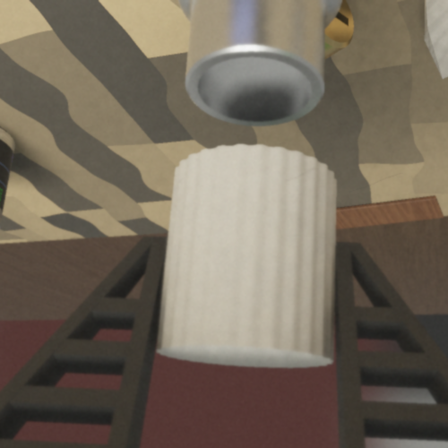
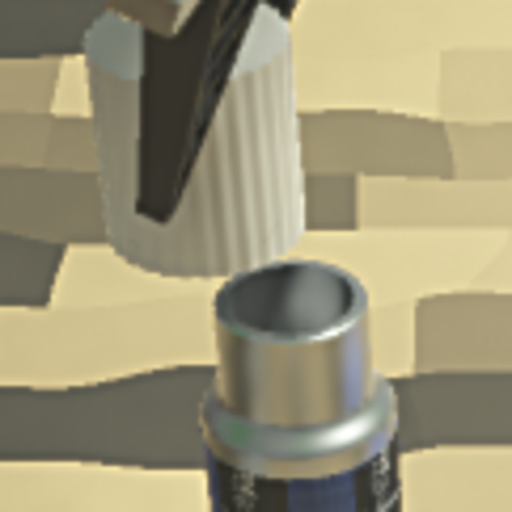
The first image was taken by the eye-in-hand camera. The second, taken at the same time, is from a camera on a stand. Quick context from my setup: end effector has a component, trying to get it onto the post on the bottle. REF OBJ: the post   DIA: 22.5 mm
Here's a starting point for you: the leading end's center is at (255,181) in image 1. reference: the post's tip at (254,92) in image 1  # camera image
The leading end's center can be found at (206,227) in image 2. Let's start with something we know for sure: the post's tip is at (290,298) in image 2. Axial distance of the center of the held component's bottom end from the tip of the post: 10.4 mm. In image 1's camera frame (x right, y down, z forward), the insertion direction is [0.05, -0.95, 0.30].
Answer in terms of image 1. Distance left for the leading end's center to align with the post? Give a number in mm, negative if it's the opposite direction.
1
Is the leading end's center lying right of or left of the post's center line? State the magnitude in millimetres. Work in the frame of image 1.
right, 1 mm
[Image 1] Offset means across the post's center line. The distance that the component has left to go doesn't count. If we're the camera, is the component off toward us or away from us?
away from us
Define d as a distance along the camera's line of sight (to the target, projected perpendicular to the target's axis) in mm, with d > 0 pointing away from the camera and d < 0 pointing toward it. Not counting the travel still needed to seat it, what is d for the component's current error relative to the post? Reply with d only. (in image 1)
12
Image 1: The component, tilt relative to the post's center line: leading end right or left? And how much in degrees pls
right, 1°
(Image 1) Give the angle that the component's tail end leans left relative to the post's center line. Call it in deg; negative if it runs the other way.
1
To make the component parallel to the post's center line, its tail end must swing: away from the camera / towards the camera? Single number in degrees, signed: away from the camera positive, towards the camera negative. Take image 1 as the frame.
-1
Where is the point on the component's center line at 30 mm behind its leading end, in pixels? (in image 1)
(244,353)
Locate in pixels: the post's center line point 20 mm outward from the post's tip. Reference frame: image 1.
(249,207)
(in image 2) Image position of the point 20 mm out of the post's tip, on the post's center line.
(281,180)
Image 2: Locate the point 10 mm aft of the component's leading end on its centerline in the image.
(200,167)
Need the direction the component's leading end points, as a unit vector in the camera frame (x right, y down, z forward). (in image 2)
[-0.02, 0.79, 0.61]
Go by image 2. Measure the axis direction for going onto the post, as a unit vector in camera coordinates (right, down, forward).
[-0.03, 0.78, 0.62]
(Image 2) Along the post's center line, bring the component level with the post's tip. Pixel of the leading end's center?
(212,288)
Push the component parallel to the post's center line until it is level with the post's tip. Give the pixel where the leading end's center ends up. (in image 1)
(257,129)
